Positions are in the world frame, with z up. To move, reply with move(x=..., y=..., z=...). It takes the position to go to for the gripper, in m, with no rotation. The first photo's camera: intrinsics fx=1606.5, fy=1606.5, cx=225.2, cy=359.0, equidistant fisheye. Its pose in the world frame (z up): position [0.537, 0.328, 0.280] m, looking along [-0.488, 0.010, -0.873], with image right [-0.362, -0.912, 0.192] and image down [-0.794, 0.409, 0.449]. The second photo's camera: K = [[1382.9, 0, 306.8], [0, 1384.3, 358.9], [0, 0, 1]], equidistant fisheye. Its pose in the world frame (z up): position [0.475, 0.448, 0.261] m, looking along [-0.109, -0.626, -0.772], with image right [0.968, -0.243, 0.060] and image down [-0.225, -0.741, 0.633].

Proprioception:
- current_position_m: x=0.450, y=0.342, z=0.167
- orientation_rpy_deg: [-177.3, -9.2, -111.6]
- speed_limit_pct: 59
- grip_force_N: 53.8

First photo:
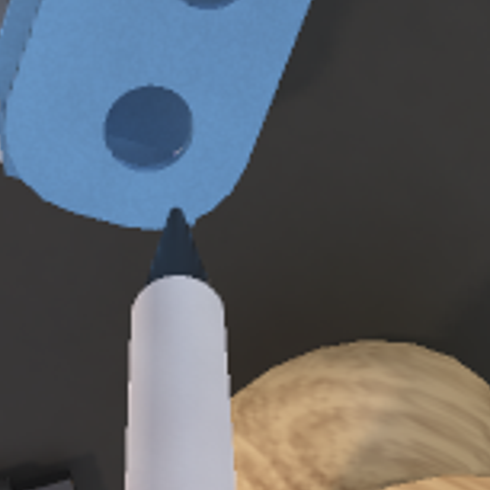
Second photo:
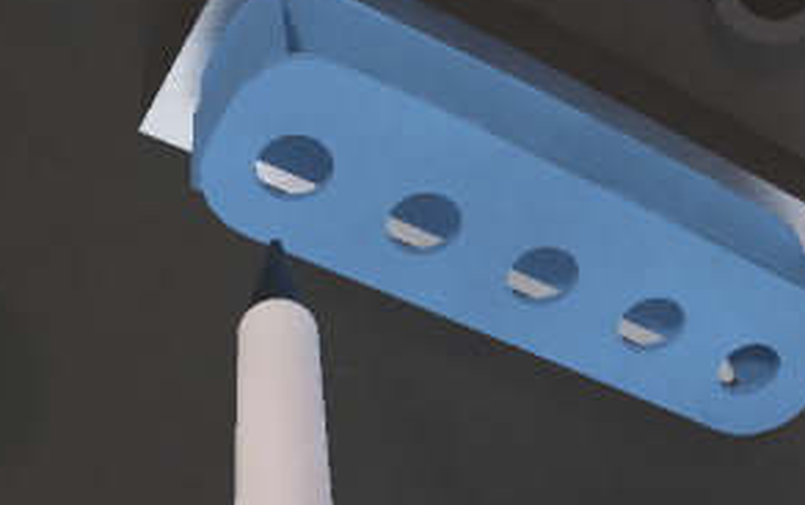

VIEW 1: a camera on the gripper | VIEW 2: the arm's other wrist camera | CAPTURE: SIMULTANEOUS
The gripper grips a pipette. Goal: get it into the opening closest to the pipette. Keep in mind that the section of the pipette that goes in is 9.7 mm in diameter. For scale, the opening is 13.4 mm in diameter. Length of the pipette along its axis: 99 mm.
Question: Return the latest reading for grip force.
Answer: 53.8 N
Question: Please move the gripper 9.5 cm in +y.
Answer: move(x=0.450, y=0.437, z=0.167)
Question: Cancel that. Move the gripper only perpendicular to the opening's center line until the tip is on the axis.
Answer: move(x=0.454, y=0.341, z=0.167)
